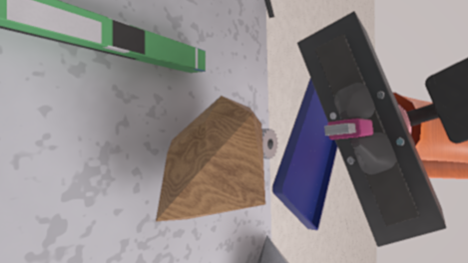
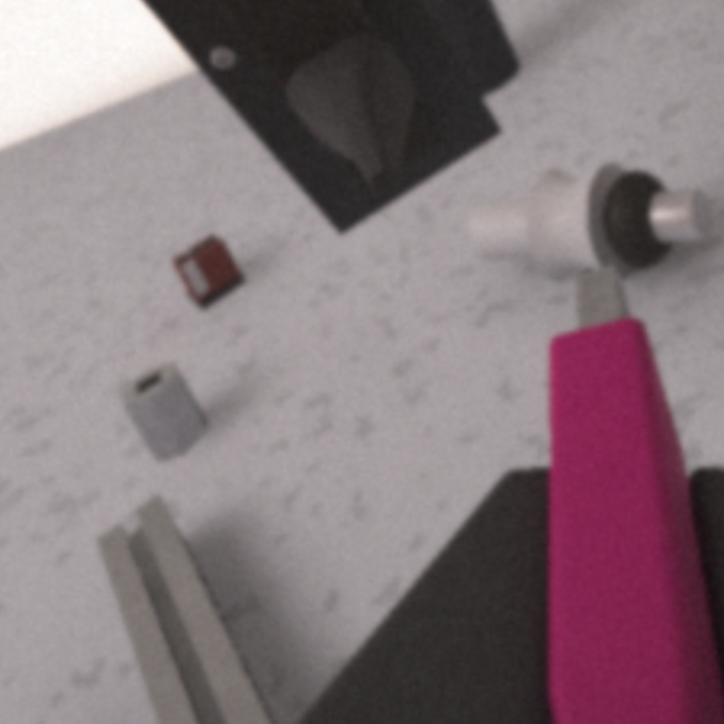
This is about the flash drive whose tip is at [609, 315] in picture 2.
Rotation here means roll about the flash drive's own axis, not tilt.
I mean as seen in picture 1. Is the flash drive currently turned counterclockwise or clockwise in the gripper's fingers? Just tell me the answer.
clockwise
